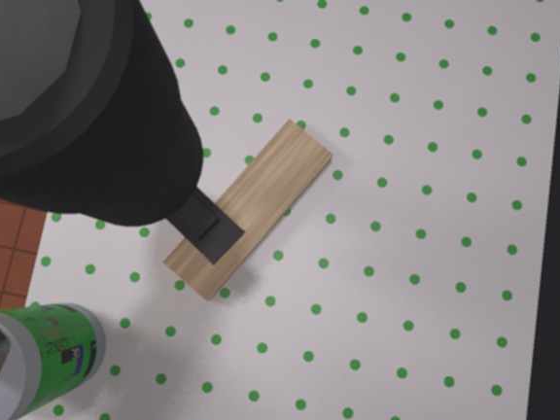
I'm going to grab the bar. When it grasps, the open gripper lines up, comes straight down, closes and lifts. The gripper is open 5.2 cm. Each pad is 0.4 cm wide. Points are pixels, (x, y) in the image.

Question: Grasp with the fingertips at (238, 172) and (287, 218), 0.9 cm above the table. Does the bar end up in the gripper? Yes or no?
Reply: Yes
